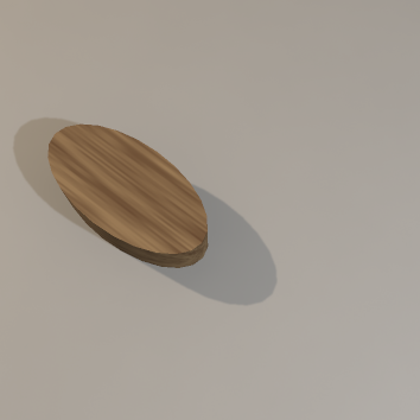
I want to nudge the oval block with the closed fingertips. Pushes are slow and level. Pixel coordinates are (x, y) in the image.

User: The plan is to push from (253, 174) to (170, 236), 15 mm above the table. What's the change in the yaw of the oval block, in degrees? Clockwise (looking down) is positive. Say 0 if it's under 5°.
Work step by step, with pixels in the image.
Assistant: In the image, it goes mostly left.
The center of mass is at (129, 196). Projected to the push's height, it's at (128, 192).
The push's line passes below the center of mass.
Pushing left, below the center of mass, turns it clockwise.
Answer: 35
